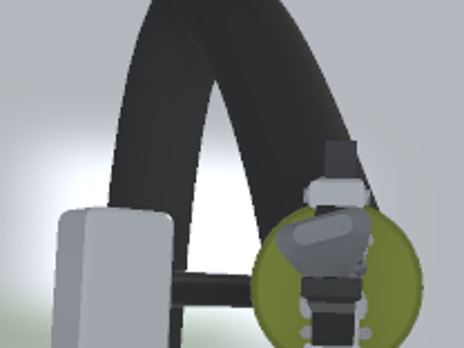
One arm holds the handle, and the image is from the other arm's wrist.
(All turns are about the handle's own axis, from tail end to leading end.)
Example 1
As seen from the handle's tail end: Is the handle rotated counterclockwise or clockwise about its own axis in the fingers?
clockwise

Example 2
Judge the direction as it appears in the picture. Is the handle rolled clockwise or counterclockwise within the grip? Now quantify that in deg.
16° counterclockwise

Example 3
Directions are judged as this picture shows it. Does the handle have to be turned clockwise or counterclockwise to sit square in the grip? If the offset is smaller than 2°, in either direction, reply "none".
clockwise
